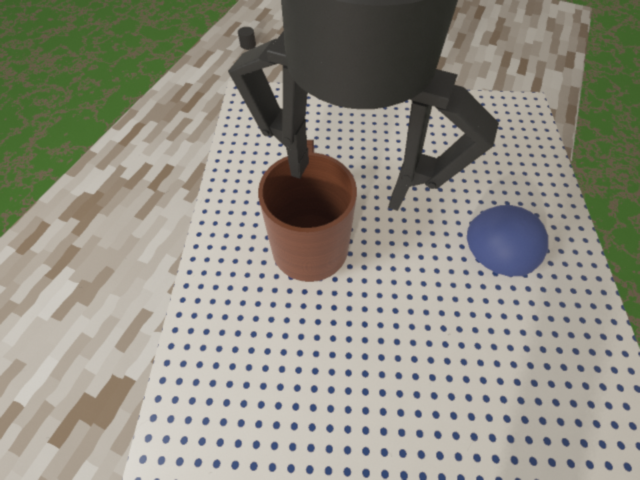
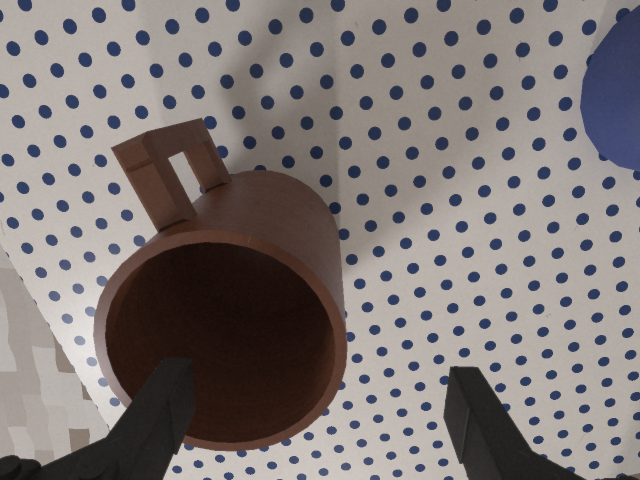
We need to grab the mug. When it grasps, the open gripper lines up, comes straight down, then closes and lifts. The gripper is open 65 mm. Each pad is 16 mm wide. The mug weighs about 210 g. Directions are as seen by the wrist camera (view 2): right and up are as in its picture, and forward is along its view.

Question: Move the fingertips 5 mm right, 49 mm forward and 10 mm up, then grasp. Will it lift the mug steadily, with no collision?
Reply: Yes

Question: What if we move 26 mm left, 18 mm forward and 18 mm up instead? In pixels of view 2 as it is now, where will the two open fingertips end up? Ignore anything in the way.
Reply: [123, 303] and [340, 310]

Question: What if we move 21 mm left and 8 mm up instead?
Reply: [112, 352] and [364, 360]
